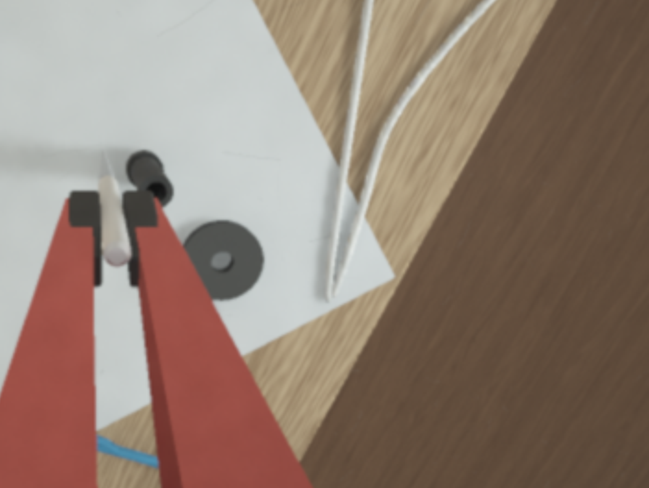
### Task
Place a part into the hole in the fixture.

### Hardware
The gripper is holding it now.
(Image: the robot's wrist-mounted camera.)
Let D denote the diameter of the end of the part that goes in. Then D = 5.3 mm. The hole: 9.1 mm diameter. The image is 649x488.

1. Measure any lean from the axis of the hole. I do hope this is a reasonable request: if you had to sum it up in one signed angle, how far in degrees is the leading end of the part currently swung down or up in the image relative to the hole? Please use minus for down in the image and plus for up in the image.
+3°

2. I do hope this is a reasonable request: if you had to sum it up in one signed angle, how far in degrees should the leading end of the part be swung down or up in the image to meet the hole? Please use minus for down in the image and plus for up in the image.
-3°

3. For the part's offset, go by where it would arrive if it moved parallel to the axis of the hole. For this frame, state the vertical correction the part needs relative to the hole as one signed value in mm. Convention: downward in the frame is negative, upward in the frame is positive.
-22 mm

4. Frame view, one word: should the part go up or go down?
down

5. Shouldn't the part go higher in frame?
No

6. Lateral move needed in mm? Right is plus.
23 mm

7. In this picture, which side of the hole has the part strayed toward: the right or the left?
It has strayed toward the left.

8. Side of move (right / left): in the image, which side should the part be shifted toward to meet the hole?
Right
